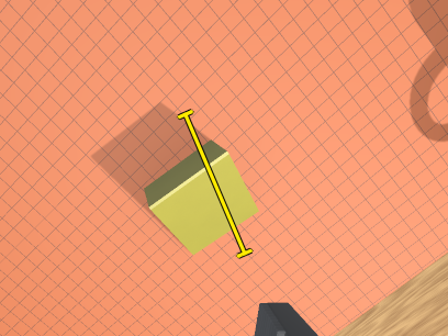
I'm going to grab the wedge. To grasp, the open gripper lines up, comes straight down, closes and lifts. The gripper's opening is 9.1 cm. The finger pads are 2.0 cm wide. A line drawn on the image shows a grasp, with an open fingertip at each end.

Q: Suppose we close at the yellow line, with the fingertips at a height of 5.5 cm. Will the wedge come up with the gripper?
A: No.
